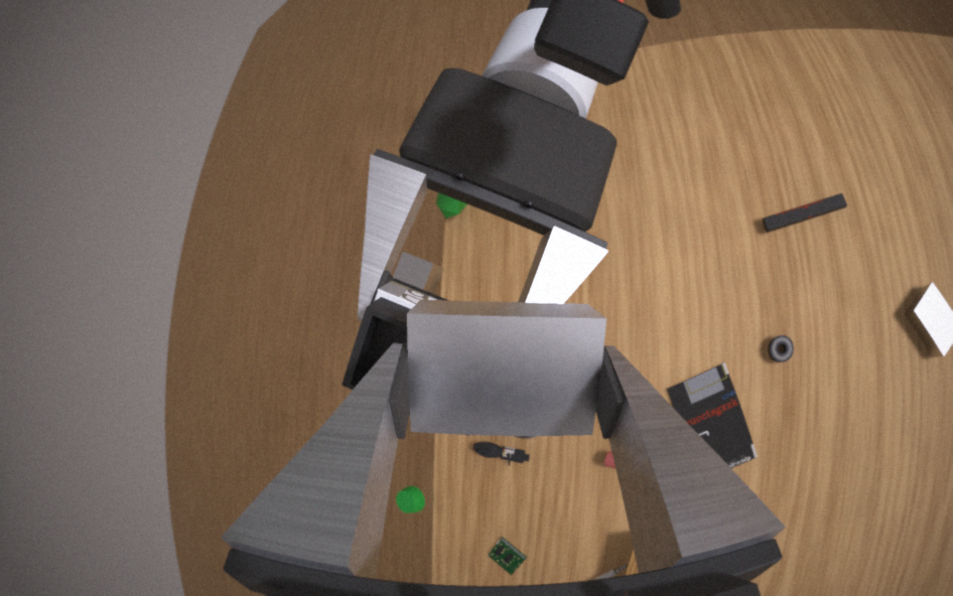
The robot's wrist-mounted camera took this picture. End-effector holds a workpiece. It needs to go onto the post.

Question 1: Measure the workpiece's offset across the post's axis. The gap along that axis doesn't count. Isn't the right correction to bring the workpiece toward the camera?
No
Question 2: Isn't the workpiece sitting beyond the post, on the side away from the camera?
No
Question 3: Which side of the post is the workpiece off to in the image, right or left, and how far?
Right, 28.7 mm
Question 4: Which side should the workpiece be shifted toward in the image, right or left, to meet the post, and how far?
Left, 28.7 mm
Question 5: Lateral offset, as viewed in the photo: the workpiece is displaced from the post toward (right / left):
Right
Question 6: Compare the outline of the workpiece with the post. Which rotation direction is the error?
Counterclockwise
